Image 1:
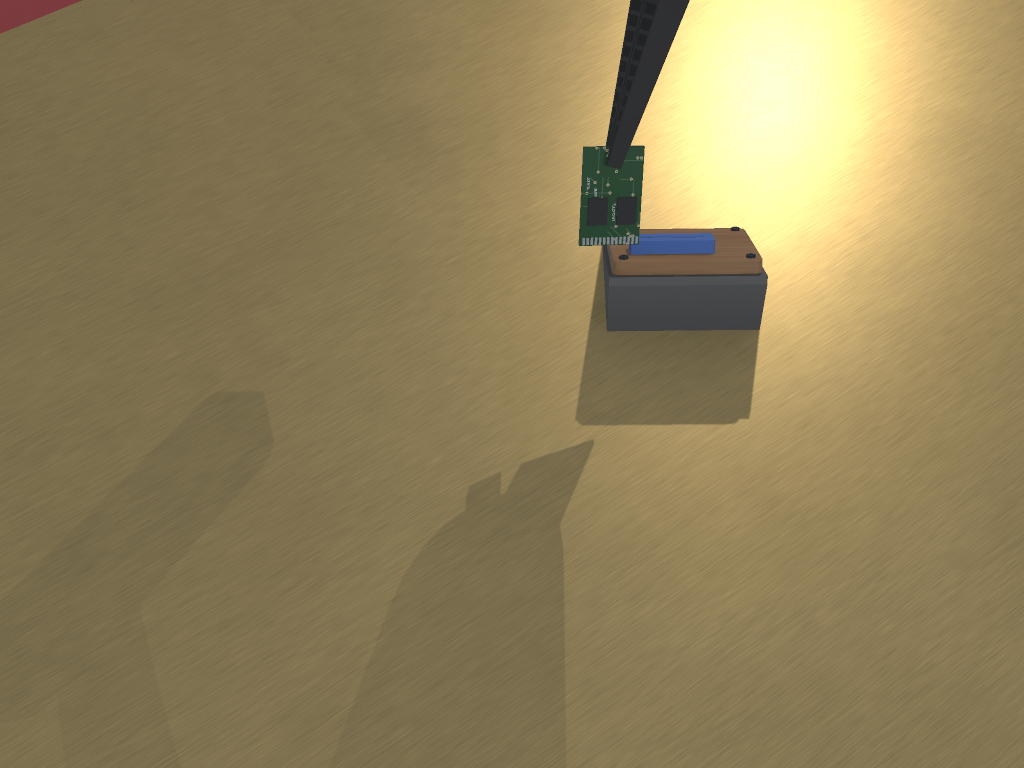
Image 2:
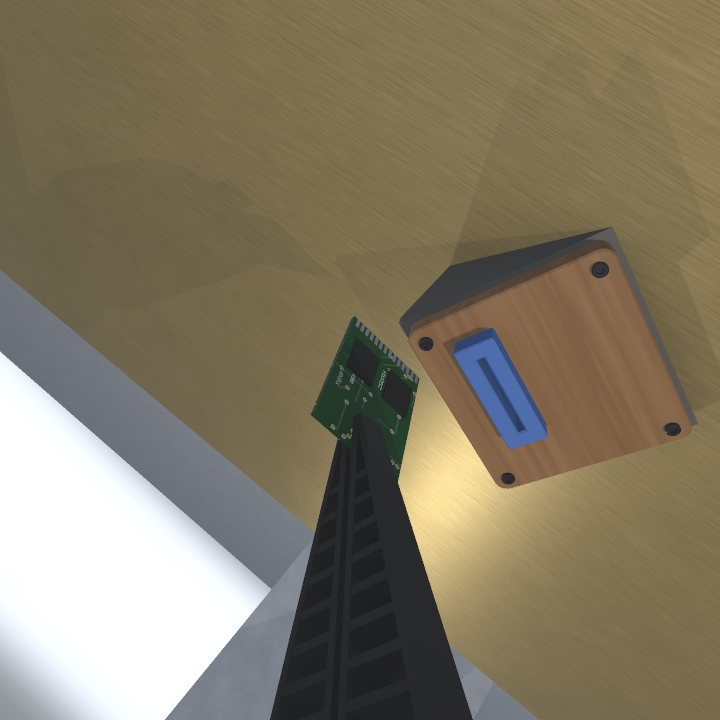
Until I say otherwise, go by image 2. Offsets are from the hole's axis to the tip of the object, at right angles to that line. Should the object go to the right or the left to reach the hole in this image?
The right
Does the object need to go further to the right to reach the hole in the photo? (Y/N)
Y
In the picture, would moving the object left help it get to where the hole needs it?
No
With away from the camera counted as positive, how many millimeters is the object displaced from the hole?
-12.5 mm
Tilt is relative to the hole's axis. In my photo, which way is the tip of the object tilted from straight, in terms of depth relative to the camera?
Toward the camera
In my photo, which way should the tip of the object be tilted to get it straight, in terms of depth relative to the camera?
Away from the camera
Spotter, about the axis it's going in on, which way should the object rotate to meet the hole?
Clockwise
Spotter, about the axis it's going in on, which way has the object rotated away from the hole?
Counterclockwise
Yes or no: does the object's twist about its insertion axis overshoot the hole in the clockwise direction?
No
